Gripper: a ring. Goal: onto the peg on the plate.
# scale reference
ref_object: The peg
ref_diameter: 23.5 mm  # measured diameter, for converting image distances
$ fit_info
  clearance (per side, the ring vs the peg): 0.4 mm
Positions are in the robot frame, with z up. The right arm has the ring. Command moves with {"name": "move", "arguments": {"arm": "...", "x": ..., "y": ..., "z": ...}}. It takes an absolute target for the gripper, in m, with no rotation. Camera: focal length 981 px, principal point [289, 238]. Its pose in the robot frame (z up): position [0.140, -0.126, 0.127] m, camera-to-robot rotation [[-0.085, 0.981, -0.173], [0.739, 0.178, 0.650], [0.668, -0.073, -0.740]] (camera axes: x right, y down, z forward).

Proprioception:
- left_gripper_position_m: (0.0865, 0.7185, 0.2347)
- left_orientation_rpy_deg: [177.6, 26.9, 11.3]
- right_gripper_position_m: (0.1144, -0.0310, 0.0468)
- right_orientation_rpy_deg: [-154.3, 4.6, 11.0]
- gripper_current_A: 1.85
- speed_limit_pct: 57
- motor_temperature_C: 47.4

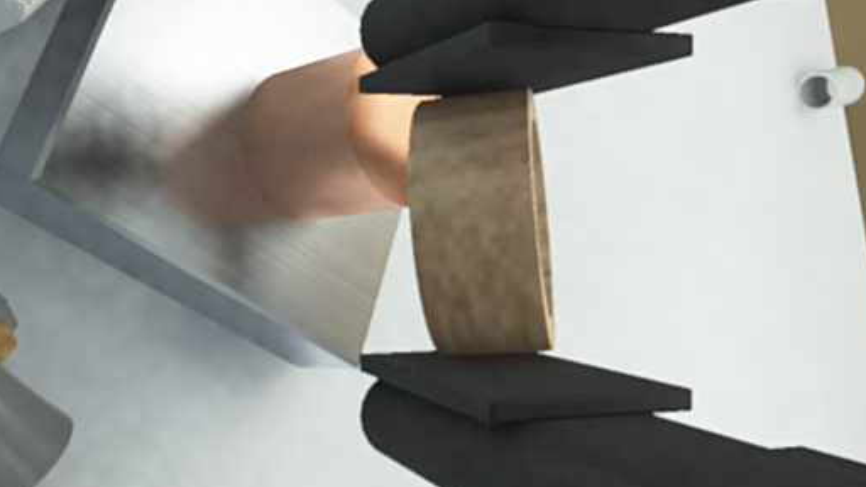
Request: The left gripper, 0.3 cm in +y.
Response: {"name": "move", "arguments": {"arm": "left", "x": 0.0865, "y": 0.7215, "z": 0.2347}}

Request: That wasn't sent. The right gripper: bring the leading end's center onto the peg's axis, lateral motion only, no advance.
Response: {"name": "move", "arguments": {"arm": "right", "x": 0.0979, "y": -0.0269, "z": 0.0468}}
